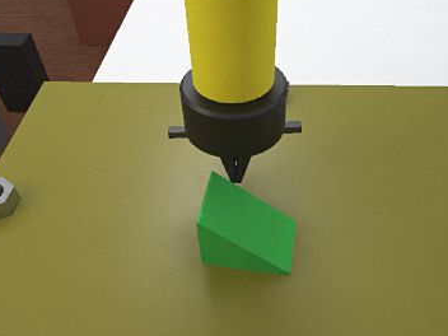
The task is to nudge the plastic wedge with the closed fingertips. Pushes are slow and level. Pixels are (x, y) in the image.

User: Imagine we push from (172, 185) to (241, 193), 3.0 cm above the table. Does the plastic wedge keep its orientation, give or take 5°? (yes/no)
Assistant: no
